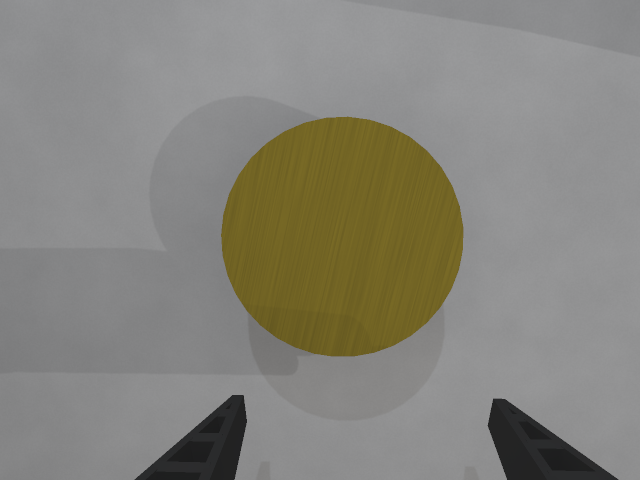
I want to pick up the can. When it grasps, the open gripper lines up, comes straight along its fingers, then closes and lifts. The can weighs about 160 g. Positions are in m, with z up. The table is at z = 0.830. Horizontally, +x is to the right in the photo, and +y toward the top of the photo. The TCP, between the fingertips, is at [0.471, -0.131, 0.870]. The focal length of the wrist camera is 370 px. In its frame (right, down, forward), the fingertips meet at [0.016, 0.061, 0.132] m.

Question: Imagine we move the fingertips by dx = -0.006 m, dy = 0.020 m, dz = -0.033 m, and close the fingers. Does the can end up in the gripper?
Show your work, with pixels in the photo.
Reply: Open fingertips: [248, 322] and [446, 323]
Their height above the table: 0.007 m
Way in: clear.
The fingers overlap it by 0.028 m from their tips.
They meet a corner or a slope.
That's too steep for friction to hold.
Answer: No.
